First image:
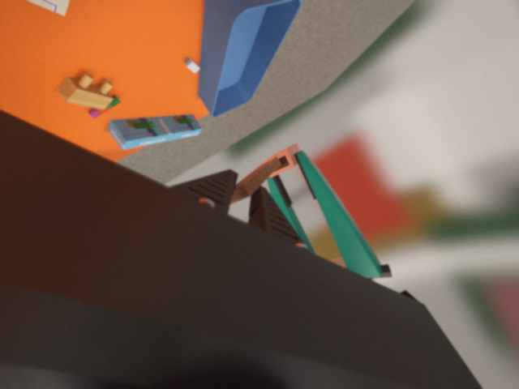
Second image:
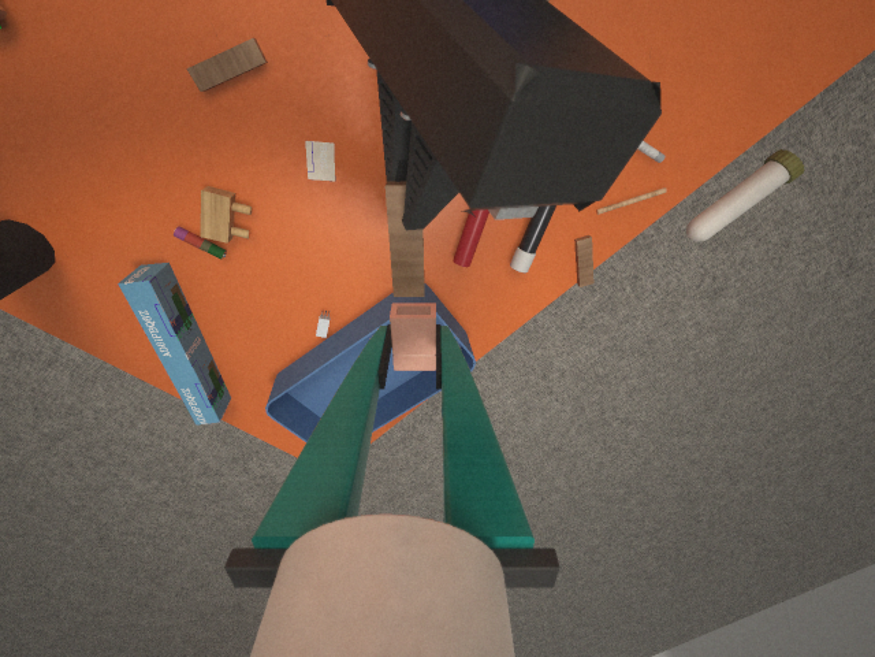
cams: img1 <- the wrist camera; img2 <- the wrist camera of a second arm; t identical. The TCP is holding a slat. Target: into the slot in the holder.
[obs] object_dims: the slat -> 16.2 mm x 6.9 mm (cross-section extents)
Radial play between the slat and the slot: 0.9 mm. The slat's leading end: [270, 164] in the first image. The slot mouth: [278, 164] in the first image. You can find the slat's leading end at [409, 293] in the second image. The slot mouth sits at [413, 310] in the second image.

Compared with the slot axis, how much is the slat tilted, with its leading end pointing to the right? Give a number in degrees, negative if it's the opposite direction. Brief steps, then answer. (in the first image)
Leading end at [270, 164]
50 mm back along its center line: [241, 190]
If it were straight, that would be at [240, 187]
The difference has a component of 1.4 px to the right
At about 1.55 px/mm, that's 1.4 / 1.55 = 0.9 mm
Its tail end leans asin(0.9 / 50) = 1° that way, so its leading end points to the left
Final answer: -1
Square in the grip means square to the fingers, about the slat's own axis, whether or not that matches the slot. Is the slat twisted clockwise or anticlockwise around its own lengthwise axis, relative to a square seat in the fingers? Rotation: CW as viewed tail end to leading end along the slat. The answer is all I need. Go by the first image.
clockwise
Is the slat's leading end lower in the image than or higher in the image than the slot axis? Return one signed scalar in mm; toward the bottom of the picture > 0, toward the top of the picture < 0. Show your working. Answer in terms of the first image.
Leading end at [270, 164], slot at [278, 164]
Gap along the axis ≈ 8.2 mm
Pushed straight in, it lands at [274, 162]
Its miss has a component of 2.1 px toward the top of the picture
Scale that way ≈ 1.17 px/mm
Offset = 2.1 / 1.17 = 1.8 mm
Final answer: -1.8
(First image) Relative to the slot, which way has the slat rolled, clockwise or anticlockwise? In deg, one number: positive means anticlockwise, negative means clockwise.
1
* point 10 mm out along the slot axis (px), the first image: [274, 167]
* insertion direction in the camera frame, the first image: [0.40, -0.40, 0.82]
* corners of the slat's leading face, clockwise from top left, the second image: [394, 290], [424, 290], [424, 297], [393, 297]
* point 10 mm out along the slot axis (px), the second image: [412, 294]
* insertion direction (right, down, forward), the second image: [0.00, 0.83, 0.56]
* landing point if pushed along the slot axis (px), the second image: [409, 307]
